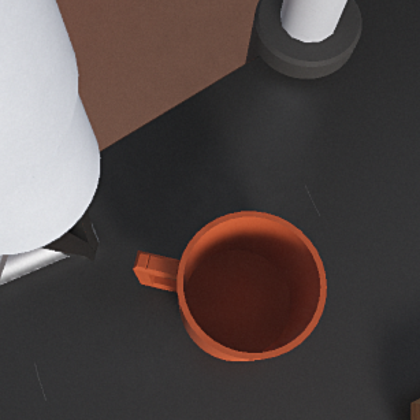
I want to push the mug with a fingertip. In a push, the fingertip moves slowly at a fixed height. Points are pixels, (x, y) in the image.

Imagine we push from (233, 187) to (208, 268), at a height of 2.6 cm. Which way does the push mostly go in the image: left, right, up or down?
down

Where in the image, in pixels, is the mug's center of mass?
(233, 293)

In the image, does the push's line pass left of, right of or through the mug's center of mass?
Left of it

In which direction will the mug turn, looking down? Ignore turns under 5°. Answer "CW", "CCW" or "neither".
CCW
